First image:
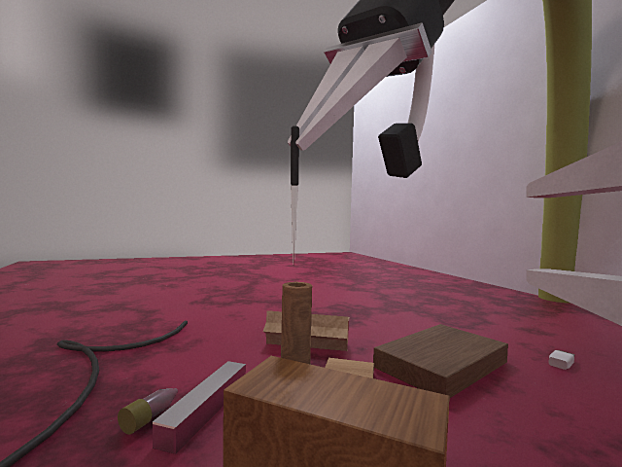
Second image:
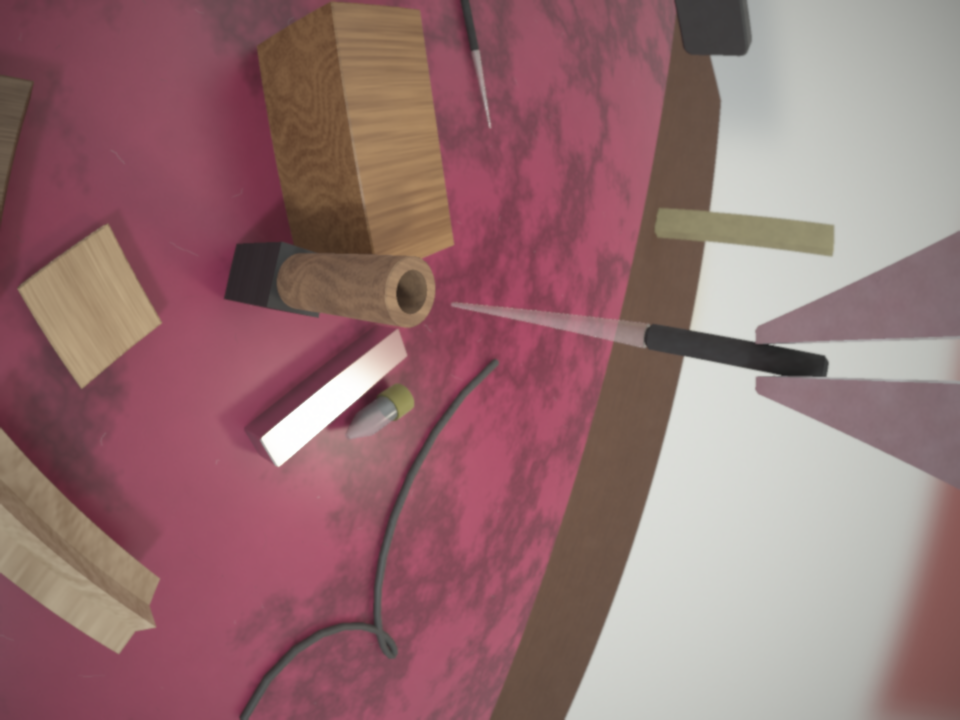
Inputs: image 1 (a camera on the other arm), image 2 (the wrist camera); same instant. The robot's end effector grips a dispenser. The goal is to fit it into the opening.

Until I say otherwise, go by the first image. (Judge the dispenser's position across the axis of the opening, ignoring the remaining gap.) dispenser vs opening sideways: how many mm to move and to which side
2.7 mm, right
